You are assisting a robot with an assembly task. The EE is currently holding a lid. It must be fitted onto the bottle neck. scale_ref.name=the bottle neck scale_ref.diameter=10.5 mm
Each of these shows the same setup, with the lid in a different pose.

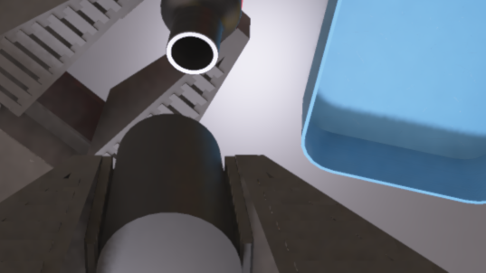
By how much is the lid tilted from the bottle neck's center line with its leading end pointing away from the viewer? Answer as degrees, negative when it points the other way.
19
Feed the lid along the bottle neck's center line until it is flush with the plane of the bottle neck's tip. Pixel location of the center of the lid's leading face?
[191, 46]

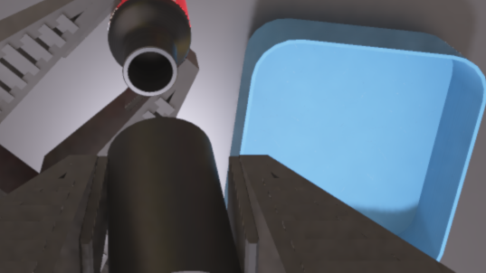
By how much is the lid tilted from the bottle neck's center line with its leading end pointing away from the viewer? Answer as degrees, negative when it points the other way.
-10
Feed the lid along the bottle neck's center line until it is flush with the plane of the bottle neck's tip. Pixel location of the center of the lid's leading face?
[156, 82]

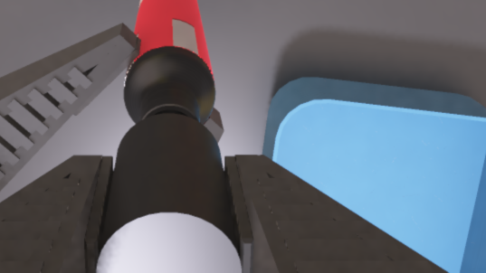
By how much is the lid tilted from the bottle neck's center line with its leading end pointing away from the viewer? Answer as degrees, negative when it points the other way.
0
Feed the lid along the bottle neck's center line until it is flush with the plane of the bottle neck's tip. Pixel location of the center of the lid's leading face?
[168, 133]

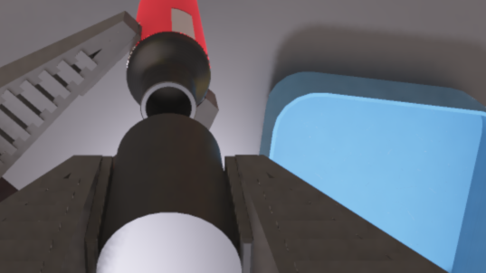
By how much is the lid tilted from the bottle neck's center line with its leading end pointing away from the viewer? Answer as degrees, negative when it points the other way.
0
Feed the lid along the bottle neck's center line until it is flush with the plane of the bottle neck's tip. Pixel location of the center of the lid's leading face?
[168, 108]

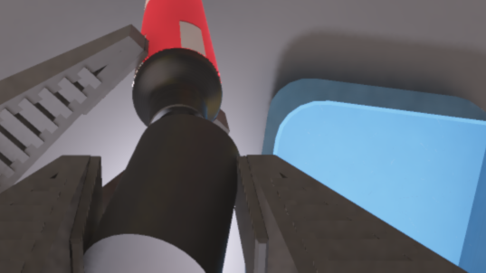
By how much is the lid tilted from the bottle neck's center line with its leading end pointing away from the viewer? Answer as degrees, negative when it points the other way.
-6
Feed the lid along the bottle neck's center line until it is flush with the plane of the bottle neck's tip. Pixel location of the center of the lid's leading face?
[186, 125]

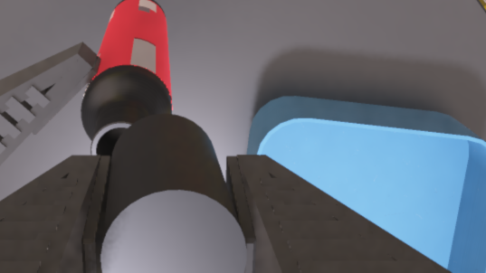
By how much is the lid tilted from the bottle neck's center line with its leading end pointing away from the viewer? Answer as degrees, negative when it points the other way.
4
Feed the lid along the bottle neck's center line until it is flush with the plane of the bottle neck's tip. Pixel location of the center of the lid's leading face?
[163, 136]

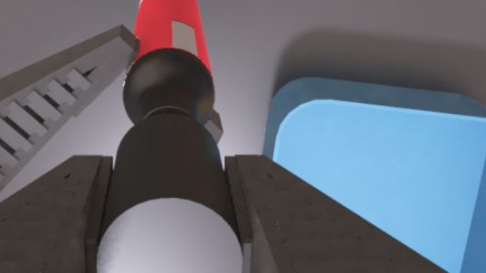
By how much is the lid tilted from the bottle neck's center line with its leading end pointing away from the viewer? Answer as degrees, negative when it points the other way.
4
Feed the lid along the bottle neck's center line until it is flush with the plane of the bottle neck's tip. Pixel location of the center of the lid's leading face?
[168, 135]

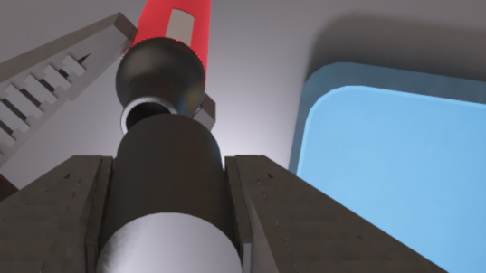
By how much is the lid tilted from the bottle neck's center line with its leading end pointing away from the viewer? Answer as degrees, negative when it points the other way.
3
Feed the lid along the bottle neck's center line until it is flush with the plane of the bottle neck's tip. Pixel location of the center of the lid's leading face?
[174, 125]
